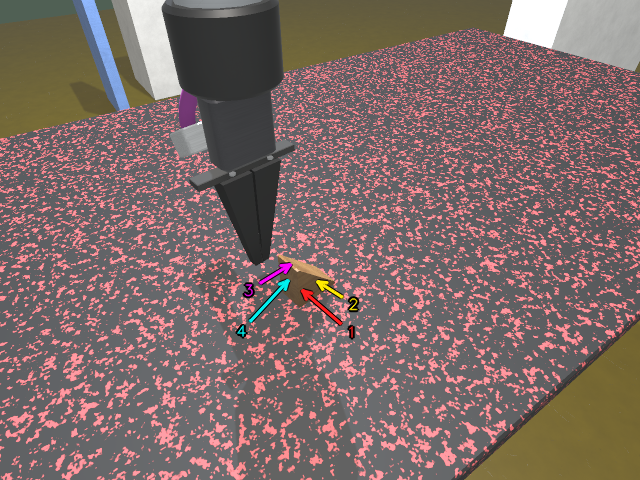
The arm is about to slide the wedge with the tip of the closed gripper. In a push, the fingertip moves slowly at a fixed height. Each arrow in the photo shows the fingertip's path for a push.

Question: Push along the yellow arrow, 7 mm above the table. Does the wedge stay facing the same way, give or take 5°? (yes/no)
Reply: no
